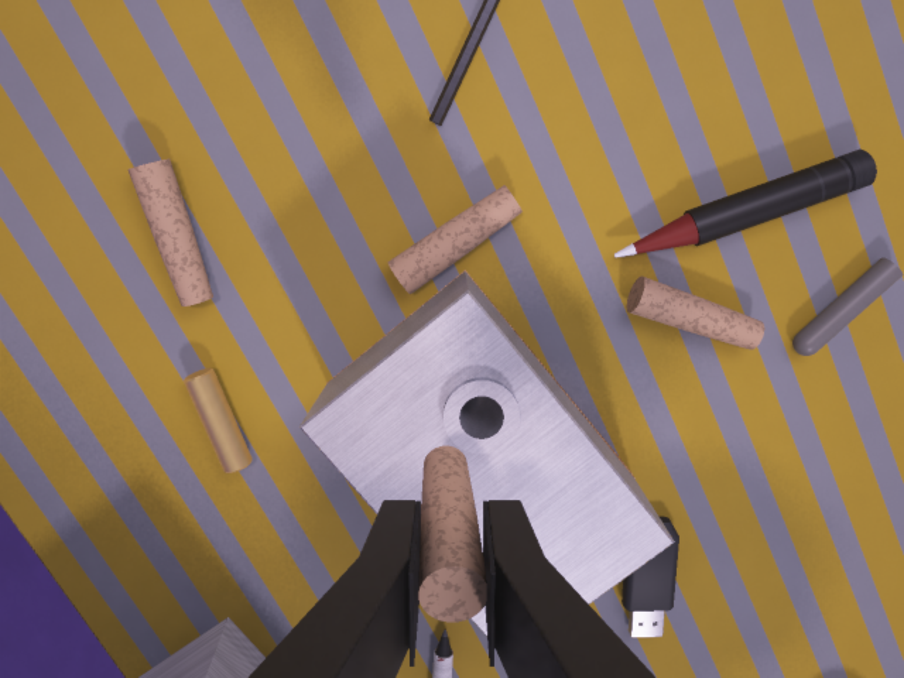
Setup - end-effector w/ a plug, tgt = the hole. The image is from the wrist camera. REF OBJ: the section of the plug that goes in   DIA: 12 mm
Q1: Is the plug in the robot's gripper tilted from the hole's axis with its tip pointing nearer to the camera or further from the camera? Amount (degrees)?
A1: 12° nearer
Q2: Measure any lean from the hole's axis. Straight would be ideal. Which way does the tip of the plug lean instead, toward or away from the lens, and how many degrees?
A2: Toward the lens, 12°
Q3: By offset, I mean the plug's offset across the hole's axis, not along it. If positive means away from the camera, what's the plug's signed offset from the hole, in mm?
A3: +2 mm
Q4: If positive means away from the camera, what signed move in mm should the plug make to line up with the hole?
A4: -2 mm
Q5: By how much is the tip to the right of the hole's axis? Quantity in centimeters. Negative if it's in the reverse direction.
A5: -1.0
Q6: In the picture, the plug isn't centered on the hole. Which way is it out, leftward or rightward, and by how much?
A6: Leftward, 10 mm
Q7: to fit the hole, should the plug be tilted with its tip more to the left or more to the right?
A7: right
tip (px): [445, 464]
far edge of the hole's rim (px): [482, 439]
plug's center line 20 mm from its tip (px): [448, 515]
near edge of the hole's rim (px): [480, 396]
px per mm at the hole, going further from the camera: 3.5
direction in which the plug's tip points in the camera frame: [-0.04, -0.38, 0.92]
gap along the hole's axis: 3.0 cm
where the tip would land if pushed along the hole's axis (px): [446, 426]
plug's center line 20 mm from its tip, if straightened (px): [444, 498]
